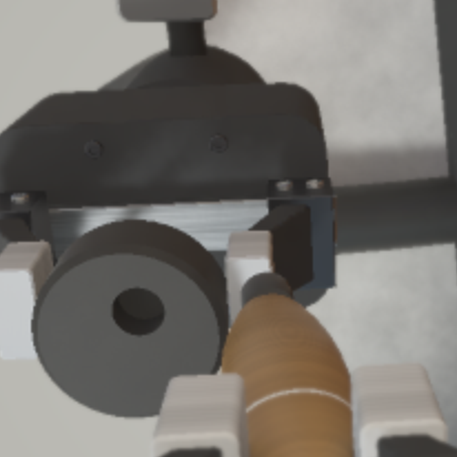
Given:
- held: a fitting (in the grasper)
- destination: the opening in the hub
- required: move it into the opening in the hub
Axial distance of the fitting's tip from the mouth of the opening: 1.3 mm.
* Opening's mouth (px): (138, 311)
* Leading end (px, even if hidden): (266, 295)
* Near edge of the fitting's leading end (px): (270, 272)
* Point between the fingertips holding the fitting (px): (301, 441)
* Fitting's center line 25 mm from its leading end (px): (275, 337)
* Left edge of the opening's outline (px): (111, 307)
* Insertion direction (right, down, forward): [-0.05, -0.36, 0.93]
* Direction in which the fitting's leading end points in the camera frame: [-0.14, -0.26, 0.95]
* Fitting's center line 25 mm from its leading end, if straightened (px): (263, 350)
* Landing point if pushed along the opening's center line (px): (266, 293)

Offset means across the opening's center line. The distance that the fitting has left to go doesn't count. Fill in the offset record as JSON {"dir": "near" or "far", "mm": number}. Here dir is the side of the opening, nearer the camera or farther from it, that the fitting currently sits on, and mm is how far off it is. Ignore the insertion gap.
{"dir": "near", "mm": 10}

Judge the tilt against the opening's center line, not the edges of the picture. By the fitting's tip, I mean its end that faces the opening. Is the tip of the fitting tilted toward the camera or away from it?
away

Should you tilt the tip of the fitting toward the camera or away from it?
toward
